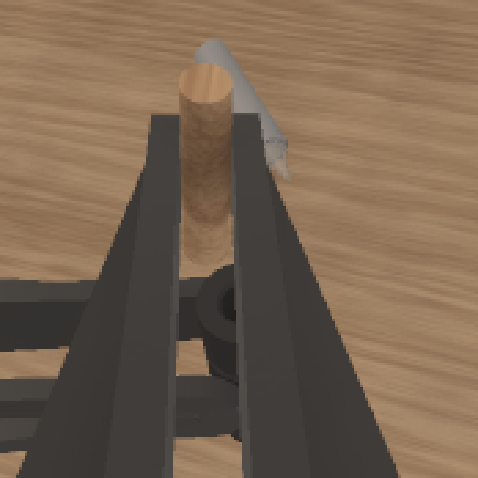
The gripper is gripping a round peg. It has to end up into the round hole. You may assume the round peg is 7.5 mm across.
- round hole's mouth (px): (243, 301)
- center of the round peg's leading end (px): (206, 246)
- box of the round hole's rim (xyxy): [220, 281, 266, 320]
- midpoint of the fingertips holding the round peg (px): (205, 142)
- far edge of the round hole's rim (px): (240, 282)
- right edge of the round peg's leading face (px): (229, 243)
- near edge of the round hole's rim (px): (247, 320)
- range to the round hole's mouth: 23.4 cm
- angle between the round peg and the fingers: 63 deg
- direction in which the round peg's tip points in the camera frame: [0.00, 0.68, 0.73]
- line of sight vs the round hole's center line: 34 deg
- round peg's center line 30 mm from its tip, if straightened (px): (182, 123)
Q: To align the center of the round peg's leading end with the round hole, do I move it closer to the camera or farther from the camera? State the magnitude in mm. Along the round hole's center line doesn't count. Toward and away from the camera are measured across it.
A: farther, 2.6 mm
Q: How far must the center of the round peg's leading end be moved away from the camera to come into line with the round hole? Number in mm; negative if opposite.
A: 2.6
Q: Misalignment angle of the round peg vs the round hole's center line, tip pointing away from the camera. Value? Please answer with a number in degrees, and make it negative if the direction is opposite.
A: 2
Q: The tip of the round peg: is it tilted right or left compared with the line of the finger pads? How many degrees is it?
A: 0 deg
